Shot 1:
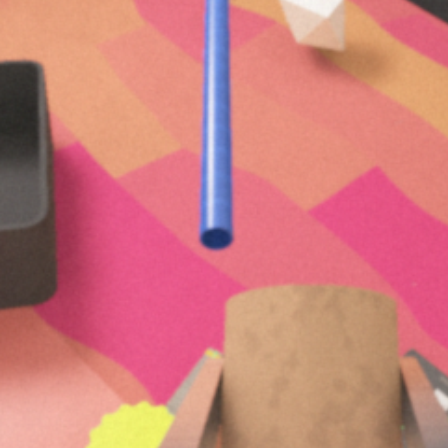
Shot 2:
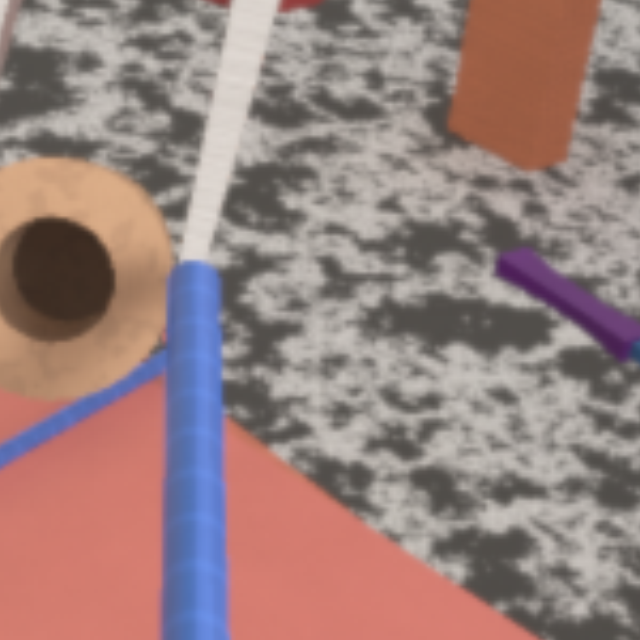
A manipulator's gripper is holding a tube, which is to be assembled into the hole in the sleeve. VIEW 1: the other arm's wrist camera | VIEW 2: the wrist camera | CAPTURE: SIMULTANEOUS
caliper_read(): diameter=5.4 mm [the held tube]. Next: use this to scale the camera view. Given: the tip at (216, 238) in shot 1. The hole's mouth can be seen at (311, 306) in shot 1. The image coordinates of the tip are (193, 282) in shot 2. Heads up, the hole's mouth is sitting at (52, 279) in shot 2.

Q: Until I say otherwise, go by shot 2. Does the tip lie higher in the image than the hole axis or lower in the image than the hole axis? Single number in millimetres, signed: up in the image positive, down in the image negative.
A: 0
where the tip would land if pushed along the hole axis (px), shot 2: (192, 277)
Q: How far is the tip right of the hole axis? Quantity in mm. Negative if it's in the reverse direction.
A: 15
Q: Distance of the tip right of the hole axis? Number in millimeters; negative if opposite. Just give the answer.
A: 15
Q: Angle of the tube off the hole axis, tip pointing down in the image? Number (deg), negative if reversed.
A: -26
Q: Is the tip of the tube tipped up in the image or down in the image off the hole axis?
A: up
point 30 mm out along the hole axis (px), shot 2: (31, 297)
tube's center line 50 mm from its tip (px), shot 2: (194, 593)
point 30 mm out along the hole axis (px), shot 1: (311, 128)
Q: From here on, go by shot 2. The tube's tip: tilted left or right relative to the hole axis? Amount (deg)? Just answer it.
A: 0°
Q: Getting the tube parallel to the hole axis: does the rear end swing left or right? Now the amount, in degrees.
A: 0°
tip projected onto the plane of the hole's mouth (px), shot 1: (213, 301)
